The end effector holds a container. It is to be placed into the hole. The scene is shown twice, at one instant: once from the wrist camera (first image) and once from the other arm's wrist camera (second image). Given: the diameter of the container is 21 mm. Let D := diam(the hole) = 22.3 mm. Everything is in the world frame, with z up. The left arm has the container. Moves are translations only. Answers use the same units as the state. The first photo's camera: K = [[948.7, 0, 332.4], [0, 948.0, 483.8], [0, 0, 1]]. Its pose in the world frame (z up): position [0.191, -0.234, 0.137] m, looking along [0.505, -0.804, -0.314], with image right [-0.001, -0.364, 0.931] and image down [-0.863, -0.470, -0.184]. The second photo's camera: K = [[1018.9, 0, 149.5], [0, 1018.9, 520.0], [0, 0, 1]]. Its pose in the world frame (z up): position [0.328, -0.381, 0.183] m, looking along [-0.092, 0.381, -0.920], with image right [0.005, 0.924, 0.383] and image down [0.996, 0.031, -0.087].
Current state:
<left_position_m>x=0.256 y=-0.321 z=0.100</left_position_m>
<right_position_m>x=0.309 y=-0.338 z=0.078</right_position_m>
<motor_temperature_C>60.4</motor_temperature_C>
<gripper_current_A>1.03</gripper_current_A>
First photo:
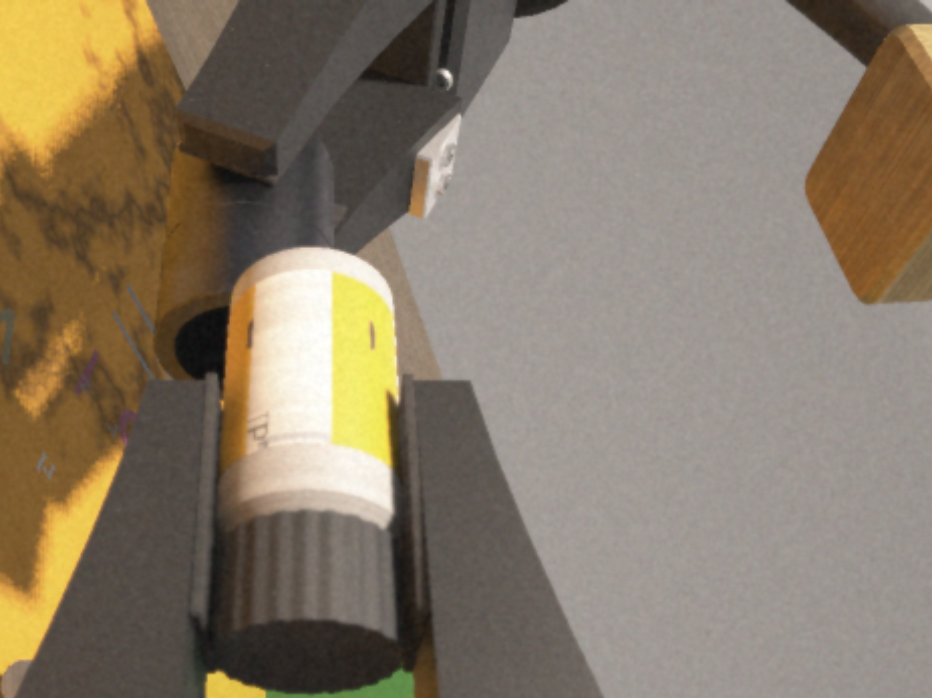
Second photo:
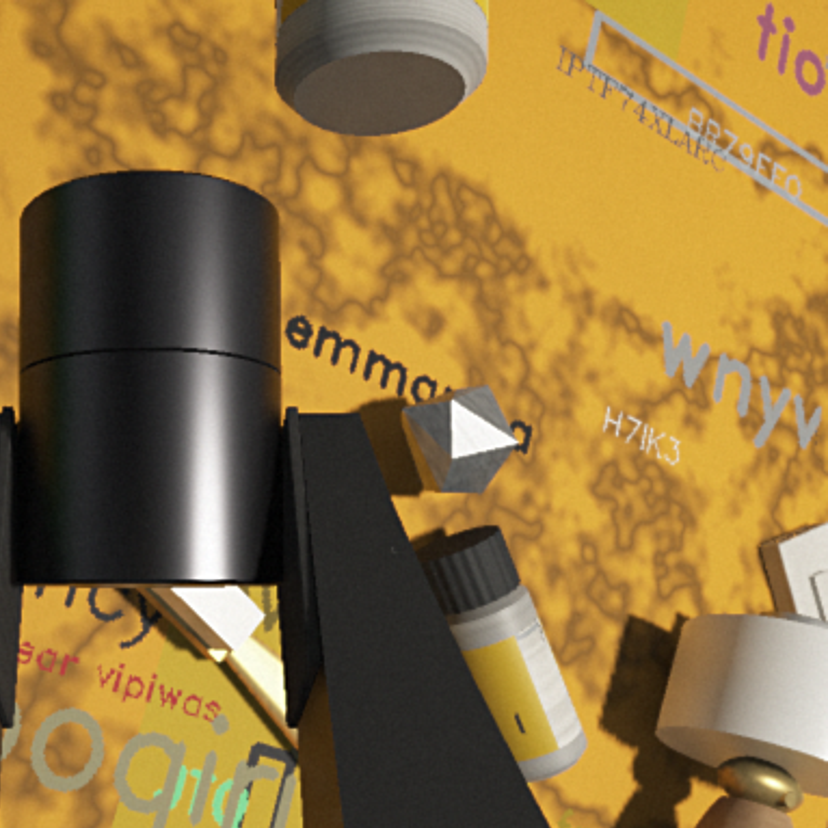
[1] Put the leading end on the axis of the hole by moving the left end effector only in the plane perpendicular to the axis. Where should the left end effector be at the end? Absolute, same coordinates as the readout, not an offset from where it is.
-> x=0.256 y=-0.338 z=0.082
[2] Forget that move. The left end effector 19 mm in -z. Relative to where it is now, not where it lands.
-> x=0.000 y=0.000 z=-0.019
